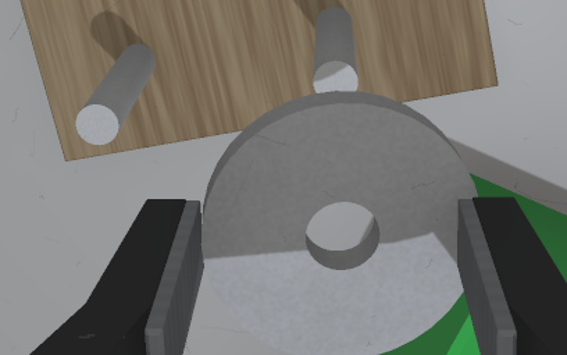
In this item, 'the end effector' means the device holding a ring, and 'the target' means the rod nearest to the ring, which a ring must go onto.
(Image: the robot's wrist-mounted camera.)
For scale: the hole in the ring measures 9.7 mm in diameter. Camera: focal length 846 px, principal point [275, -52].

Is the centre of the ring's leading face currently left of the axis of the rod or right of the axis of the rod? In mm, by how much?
Left, 0.1 mm

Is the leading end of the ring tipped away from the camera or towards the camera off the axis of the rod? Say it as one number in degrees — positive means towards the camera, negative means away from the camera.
0

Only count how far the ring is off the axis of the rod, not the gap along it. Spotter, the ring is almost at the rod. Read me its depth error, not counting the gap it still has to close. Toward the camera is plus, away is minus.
+4.1 mm

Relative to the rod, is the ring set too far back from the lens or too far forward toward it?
Too far forward toward the lens, 4.1 mm.
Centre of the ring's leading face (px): [338, 218]
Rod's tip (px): [335, 82]
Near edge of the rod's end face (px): [335, 60]
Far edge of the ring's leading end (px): [341, 338]
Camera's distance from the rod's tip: 17.8 cm
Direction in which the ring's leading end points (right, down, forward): [-0.05, -0.20, 0.98]
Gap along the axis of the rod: 61.2 mm
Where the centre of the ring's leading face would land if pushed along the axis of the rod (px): [334, 63]
